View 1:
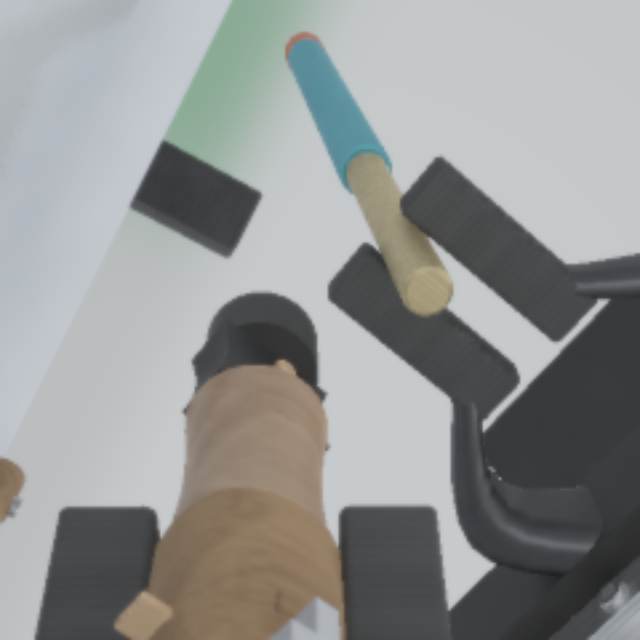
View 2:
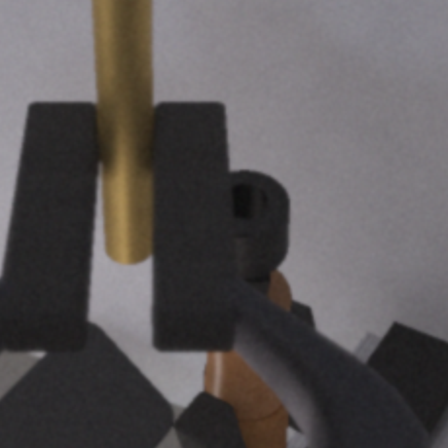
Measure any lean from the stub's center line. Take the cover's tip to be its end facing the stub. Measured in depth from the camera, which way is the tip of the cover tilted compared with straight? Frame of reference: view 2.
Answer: Toward the camera

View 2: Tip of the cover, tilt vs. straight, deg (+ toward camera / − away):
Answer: 5°

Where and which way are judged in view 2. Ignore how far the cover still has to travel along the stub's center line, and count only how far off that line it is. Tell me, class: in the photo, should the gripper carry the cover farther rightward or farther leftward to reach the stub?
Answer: It should carry it farther leftward.

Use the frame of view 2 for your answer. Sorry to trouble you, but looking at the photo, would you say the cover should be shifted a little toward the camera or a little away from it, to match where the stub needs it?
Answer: toward

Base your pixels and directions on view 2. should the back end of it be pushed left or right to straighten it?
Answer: left

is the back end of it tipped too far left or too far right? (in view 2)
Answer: right
